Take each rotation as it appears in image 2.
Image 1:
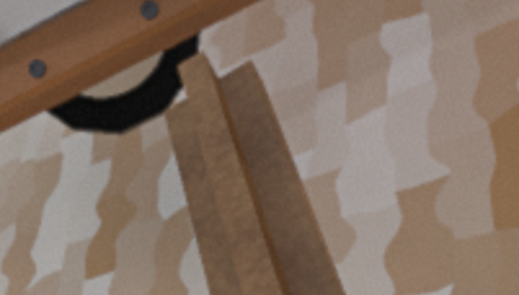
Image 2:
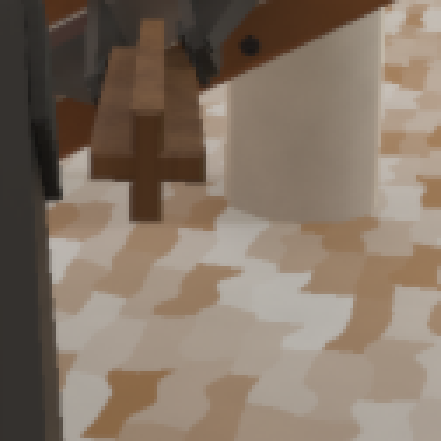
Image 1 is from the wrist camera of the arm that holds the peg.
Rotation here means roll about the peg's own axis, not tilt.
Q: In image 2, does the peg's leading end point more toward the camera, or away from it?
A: toward
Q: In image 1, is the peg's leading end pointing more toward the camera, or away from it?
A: away
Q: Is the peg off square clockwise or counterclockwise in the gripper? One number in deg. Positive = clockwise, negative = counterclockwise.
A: +27
